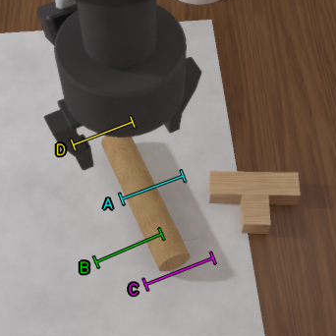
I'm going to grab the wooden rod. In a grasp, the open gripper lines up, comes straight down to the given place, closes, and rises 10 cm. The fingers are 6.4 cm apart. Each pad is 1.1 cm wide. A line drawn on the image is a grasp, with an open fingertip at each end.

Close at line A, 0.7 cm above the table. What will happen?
It's held firmly, and lifts cleanly.
